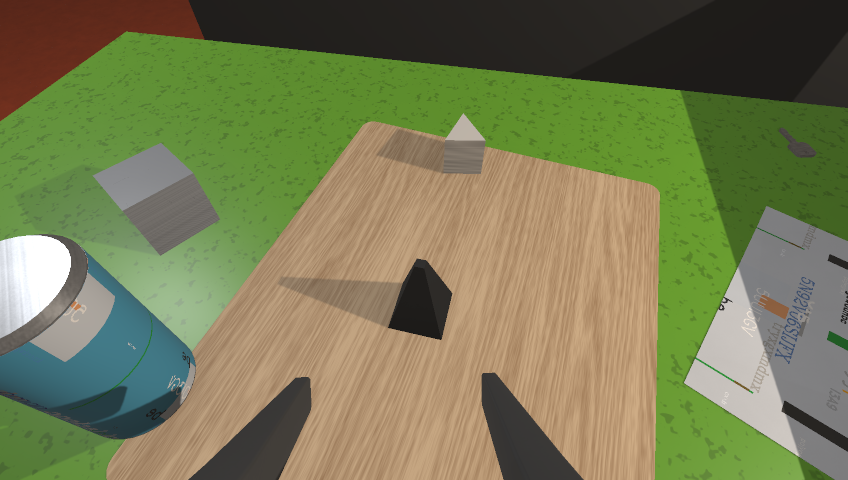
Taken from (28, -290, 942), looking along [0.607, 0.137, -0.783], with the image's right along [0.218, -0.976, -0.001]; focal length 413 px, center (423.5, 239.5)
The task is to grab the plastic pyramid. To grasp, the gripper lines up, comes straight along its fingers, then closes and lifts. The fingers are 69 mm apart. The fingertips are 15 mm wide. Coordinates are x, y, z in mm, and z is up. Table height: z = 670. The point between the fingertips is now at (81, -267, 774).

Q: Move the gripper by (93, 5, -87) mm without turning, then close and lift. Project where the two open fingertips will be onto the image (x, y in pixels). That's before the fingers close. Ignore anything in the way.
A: (382, 302) and (479, 300)

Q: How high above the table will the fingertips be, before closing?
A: 16 mm

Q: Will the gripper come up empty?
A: No

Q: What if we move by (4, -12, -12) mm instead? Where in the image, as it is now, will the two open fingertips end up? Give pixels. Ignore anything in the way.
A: (346, 399) and (506, 396)

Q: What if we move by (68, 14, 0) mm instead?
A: (336, 254) and (471, 251)

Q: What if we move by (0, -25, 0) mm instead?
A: (369, 406) and (543, 401)

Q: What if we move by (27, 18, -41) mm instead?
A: (315, 359) and (446, 356)
